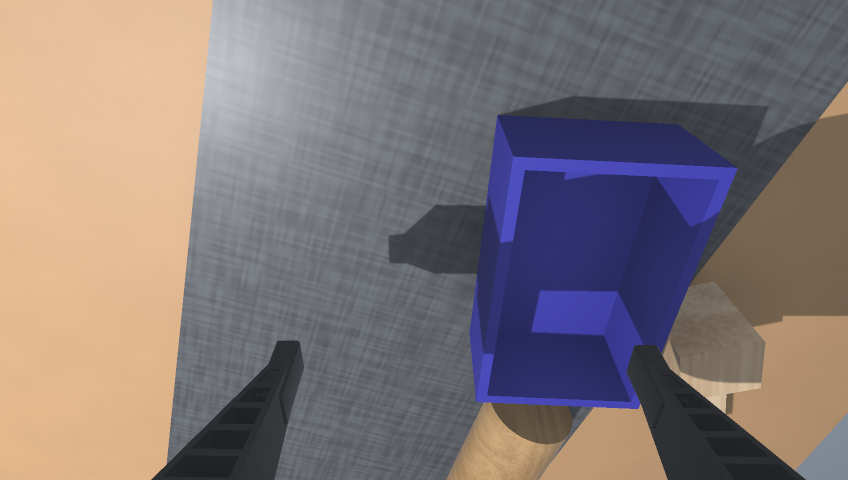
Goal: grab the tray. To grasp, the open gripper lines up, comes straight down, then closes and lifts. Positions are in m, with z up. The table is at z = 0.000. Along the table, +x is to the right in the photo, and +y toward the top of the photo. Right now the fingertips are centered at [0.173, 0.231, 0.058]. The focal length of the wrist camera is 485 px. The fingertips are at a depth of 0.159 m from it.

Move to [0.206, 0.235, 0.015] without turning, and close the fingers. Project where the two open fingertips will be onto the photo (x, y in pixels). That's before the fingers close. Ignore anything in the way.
[408, 270] and [677, 273]

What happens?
It's held firmly, and lifts cleanly.

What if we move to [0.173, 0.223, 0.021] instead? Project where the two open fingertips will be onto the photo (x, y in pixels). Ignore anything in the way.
[326, 303] and [592, 306]
